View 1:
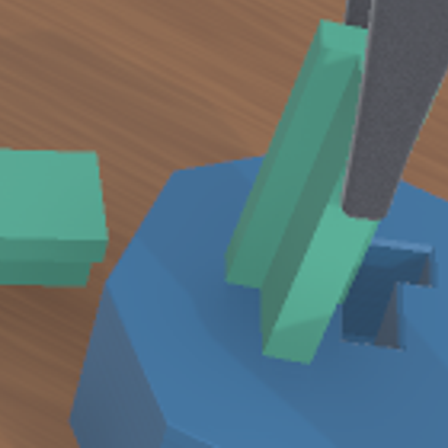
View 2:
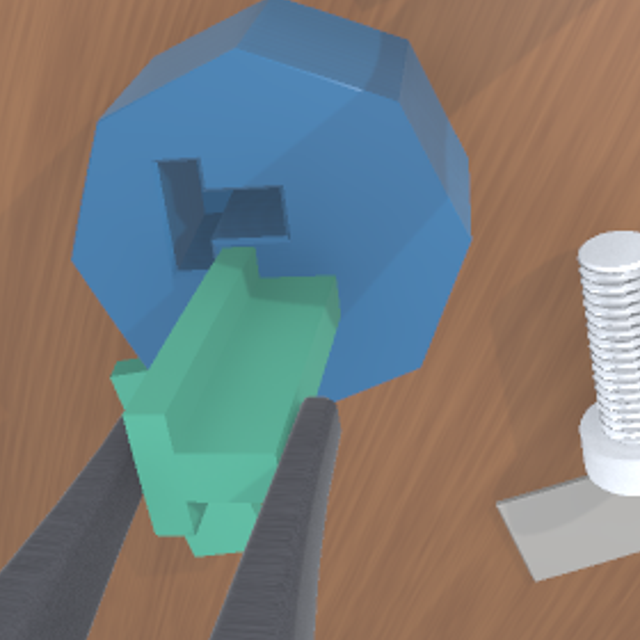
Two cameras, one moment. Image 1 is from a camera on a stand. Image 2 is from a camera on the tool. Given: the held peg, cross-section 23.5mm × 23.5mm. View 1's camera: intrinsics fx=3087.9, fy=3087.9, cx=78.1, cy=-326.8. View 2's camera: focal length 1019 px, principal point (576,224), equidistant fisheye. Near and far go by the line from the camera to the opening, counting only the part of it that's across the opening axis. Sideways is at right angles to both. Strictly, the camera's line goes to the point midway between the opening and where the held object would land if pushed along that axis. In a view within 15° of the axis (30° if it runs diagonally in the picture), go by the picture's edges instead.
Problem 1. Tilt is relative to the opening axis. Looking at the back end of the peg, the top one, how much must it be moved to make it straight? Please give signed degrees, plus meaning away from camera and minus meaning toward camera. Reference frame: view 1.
-4°

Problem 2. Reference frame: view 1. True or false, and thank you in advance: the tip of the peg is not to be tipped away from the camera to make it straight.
False

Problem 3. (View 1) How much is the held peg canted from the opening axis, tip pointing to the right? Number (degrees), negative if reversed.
-4

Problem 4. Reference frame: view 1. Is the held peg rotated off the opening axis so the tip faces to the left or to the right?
Left

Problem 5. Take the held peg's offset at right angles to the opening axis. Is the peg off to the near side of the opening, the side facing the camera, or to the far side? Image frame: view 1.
near

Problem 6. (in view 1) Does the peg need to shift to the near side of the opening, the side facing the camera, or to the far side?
far
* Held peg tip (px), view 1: (284,312)
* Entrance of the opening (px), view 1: (370,290)
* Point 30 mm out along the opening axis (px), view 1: (405,189)
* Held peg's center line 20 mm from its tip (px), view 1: (314,242)
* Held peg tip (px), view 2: (284,297)
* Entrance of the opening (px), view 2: (223,217)
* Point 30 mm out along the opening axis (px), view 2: (191,290)
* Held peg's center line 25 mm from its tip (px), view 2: (258,355)
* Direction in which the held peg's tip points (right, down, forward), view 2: [-0.07, -0.37, 0.93]
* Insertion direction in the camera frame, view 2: [-0.11, -0.44, 0.89]
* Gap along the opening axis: 3.1 mm
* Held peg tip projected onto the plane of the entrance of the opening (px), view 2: (286,290)
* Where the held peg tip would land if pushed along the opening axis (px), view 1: (281,322)

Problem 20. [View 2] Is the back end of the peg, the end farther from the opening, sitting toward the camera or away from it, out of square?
Toward the camera

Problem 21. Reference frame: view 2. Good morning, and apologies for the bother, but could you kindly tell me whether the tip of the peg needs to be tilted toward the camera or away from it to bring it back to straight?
Toward

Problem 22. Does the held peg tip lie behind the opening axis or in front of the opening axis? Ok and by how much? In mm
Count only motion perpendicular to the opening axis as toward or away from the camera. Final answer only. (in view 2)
11.3 mm behind

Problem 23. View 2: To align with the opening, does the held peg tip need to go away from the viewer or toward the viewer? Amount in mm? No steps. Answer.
11.3 mm toward
